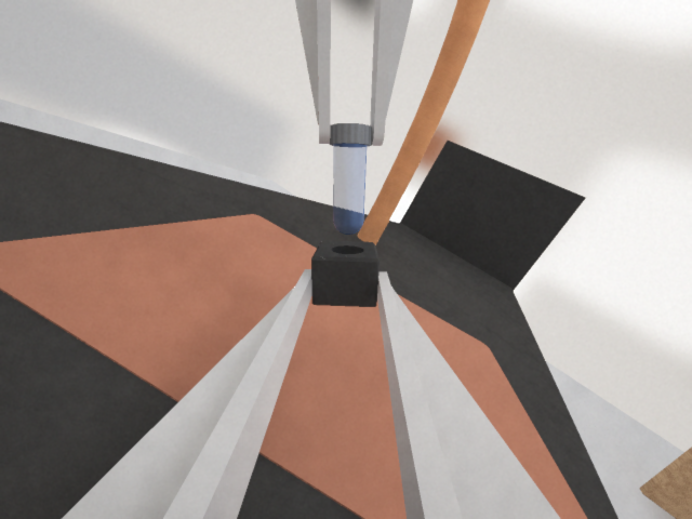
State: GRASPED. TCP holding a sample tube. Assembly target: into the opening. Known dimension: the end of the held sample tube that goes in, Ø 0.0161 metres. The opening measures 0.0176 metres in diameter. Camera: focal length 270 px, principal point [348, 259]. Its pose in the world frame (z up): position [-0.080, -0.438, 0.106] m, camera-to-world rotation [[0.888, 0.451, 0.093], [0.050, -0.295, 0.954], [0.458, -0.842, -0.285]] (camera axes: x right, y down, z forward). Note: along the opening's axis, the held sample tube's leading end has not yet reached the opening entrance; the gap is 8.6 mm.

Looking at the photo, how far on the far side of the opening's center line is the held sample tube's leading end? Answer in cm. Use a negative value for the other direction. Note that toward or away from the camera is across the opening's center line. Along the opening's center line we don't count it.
-0.03
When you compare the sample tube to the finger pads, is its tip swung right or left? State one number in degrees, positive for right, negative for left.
0.0
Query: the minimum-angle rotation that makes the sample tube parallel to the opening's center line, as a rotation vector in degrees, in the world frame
[0, 0, 0]
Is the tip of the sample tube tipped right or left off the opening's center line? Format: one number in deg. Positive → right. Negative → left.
0.0
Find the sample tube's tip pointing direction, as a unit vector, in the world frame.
[0.44, 0.00, -0.90]
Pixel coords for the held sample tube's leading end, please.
[348, 234]
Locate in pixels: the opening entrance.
[347, 249]
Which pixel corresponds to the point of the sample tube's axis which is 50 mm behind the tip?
[350, 130]
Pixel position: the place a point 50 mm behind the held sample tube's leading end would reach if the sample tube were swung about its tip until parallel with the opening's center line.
[350, 130]
